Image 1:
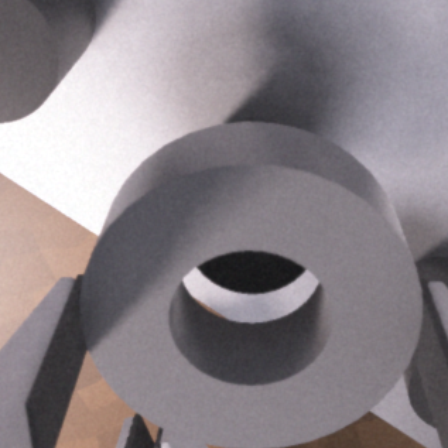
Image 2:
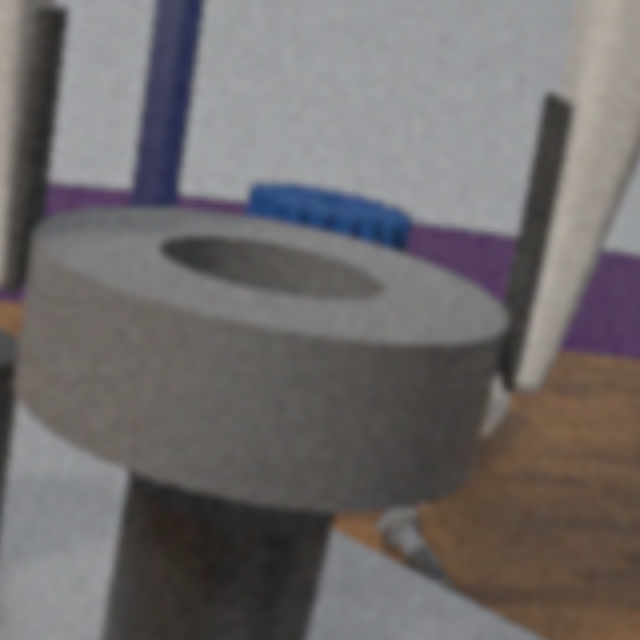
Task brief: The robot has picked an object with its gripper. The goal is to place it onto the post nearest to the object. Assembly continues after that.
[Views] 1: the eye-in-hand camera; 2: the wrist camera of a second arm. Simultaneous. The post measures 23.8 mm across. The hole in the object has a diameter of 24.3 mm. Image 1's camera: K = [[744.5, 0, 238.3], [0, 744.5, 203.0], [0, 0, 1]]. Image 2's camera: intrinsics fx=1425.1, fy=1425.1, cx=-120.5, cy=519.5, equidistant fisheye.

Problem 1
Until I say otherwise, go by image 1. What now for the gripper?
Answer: It's lined up and straight, so guide it straight on.
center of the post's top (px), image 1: [252, 238]
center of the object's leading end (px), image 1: [250, 263]
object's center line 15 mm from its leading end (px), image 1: [250, 314]
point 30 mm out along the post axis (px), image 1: [251, 340]
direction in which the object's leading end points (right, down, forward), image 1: [0.02, -0.44, 0.90]
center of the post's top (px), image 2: [233, 486]
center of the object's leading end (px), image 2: [246, 415]
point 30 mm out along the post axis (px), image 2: [281, 221]
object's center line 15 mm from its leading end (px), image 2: [270, 281]
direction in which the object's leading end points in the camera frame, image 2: [-0.09, 0.91, 0.42]
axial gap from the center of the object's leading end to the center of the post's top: 8.4 mm
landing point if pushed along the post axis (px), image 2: [232, 486]
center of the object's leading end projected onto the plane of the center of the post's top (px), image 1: [251, 239]
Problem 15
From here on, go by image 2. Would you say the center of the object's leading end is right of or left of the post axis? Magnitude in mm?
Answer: left, 0.2 mm
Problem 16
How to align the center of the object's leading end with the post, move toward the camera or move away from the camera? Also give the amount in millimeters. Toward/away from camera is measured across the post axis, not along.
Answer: away, 0.1 mm
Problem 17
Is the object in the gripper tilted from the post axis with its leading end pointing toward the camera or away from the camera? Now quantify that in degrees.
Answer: 0 deg
